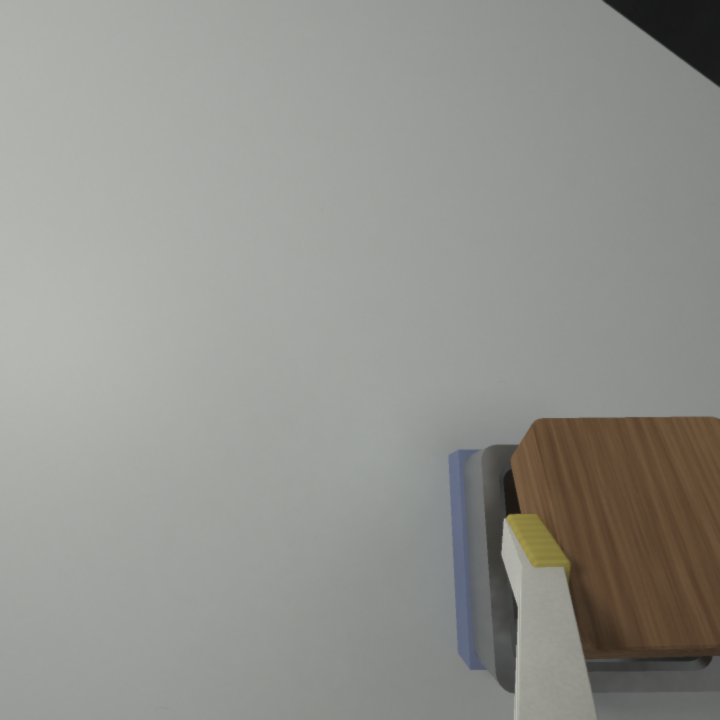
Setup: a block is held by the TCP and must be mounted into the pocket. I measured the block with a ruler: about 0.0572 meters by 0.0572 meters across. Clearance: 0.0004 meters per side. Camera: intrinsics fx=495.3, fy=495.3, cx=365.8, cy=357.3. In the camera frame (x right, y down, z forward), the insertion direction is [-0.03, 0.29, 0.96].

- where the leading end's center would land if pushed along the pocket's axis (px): (596, 538)

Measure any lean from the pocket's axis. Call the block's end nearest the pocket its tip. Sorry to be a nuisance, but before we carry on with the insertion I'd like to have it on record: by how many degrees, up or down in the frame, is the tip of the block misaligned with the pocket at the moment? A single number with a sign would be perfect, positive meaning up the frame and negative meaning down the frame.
-19°

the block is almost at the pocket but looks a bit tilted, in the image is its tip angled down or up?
its tip is angled down.
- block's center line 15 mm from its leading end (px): (650, 526)

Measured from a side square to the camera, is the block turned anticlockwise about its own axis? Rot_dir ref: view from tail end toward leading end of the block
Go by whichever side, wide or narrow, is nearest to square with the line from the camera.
no

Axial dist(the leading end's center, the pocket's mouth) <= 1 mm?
no

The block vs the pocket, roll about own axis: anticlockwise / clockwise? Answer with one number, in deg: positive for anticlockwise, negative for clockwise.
1

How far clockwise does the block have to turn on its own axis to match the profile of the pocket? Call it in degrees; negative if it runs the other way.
1
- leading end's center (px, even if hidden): (624, 542)
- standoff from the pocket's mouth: 17 mm
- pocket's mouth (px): (601, 560)
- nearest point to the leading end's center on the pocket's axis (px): (631, 566)

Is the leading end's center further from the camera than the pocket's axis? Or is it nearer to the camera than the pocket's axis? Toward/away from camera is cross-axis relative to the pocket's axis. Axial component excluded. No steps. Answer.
nearer

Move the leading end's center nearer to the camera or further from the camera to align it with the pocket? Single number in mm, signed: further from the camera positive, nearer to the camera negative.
2
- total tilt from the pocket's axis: 19°
